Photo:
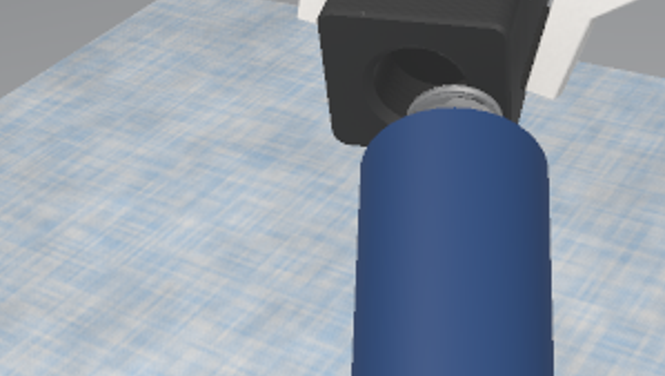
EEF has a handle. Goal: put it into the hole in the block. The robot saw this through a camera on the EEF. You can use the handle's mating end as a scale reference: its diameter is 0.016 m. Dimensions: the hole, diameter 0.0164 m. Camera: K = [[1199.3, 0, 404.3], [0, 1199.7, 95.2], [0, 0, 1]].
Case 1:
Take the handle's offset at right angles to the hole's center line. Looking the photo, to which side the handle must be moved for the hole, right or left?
Left
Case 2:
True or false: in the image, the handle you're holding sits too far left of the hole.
False
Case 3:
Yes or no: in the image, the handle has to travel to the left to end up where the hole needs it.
Yes
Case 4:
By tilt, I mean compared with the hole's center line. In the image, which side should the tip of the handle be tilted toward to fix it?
Right
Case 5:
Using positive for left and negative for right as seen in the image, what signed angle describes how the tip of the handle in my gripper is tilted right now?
12°
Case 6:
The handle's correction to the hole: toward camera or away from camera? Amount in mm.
Away from camera, 4.6 mm.
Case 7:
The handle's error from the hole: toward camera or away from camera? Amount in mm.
Toward camera, 4.6 mm.
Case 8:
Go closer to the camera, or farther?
Farther.
